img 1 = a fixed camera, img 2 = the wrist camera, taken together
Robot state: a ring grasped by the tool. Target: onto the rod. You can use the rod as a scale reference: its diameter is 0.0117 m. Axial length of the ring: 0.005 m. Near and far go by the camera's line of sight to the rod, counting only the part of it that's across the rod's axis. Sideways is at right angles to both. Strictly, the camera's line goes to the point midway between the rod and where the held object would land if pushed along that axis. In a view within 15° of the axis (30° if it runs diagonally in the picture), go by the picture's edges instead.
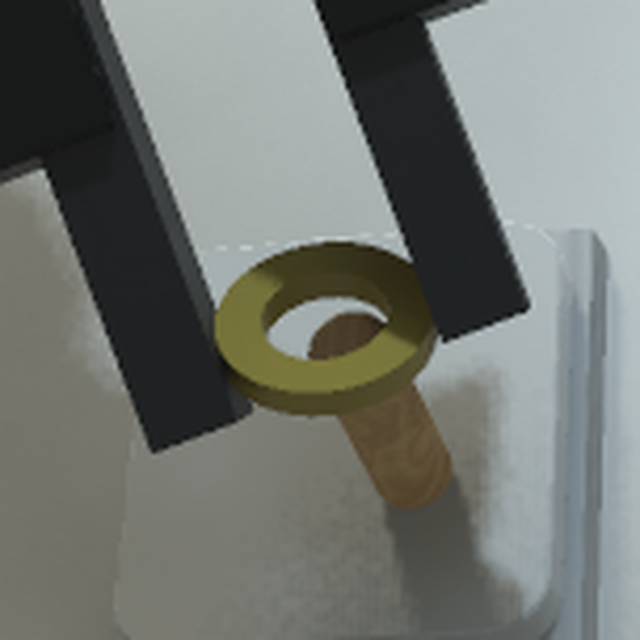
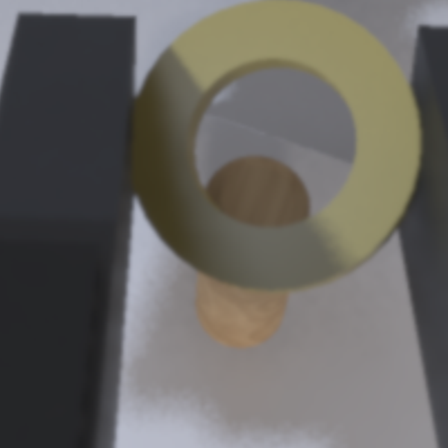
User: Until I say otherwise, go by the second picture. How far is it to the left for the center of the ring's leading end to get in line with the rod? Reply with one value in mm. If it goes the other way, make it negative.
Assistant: 1.1
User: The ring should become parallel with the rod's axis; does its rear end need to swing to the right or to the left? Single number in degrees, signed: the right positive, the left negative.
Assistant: 9
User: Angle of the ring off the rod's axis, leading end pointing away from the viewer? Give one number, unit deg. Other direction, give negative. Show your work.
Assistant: Leading end at (277, 149)
10 mm back along its center line: (262, 133)
If it were straight, that would be at (284, 109)
The difference has a component of 24.8 px toward the viewer
At about 9.43 px/mm, that's 24.8 / 9.43 = 2.6 mm
Its rear end leans asin(2.6 / 10) = 15° that way, so its leading end points away from the viewer
=> 15
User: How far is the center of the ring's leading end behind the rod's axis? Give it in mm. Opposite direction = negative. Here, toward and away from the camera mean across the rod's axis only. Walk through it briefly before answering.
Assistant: The second picture: leading end at (277, 149), rod at (257, 199)
The first picture: leading end at (328, 341), rod at (345, 340)
Let g be the gap along the axis, d the offset away from the second picture's camera, and s the offset to the right in the second picture
s ≈ 1.1 mm
In the second picture it looks 5.4 mm out along the axis: 0.36 g + 0.93 d - 0.01 s = 5.4
In the first picture it looks 1.0 mm out along the axis: 0.56 g - 0.79 d + 0.24 s = 1.0
Solving: g = 6.2 mm, d = 3.4 mm
=> 3.4
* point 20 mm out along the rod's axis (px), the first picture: (307, 265)
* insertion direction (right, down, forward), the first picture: [0.17, 0.53, 0.83]
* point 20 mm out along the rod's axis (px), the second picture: (269, 123)
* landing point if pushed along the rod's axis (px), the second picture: (272, 171)
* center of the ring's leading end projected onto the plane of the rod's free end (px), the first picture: (340, 363)
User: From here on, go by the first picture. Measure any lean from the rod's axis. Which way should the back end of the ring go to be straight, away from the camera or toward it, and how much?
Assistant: Toward the camera, 12 degrees.
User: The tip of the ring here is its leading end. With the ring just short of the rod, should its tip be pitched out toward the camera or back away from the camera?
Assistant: Back away from the camera
